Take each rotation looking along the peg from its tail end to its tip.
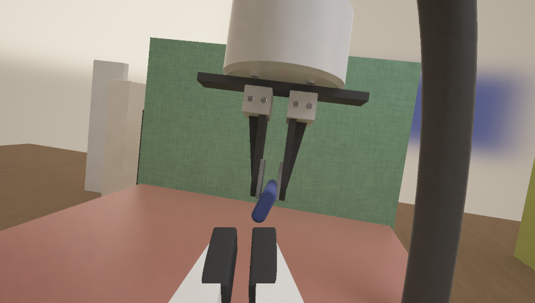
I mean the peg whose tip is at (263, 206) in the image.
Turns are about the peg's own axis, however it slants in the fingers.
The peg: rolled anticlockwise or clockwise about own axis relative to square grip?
anticlockwise
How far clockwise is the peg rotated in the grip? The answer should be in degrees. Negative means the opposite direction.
-20
